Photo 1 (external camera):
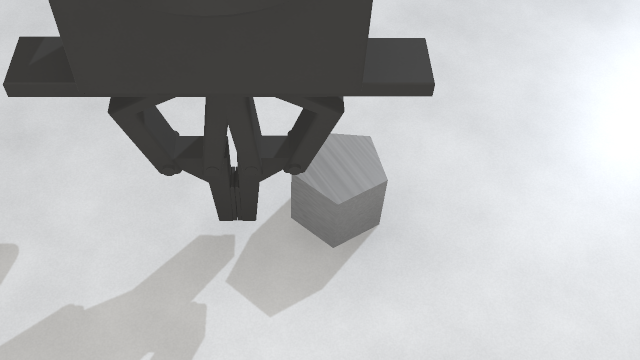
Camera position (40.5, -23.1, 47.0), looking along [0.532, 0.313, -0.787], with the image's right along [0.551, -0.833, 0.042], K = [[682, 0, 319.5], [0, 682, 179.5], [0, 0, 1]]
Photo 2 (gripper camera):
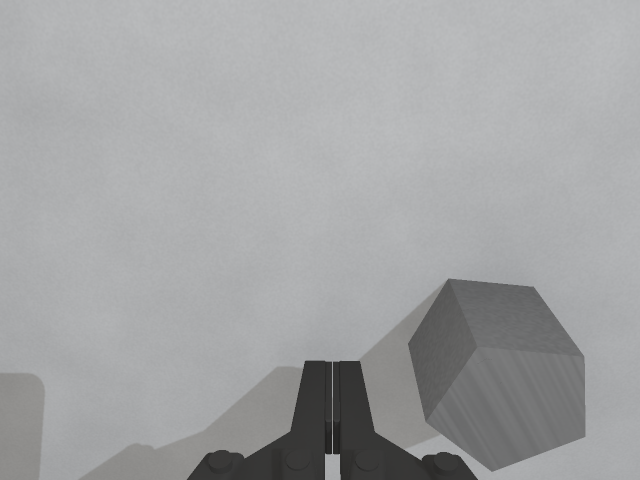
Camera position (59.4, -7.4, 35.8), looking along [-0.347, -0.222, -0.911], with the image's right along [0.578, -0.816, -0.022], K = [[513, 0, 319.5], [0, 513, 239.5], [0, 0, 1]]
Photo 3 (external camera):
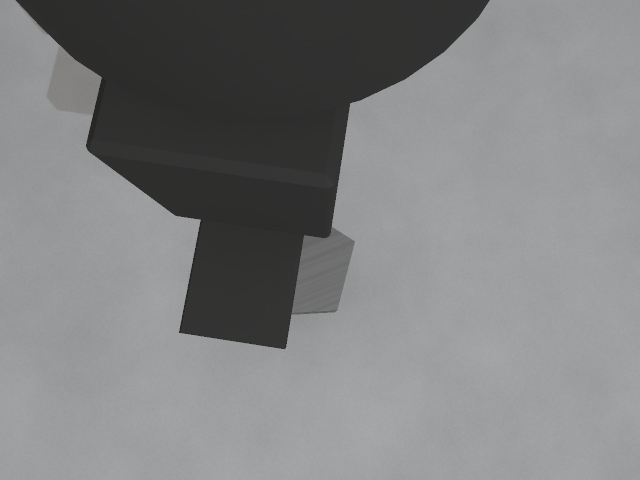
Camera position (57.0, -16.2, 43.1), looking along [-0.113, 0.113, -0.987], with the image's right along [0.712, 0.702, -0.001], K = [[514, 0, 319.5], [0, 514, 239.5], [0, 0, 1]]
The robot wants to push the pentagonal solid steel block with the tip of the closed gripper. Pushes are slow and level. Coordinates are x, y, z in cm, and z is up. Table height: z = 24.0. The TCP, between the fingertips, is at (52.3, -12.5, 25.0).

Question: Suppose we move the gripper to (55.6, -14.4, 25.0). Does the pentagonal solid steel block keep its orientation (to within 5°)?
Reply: No
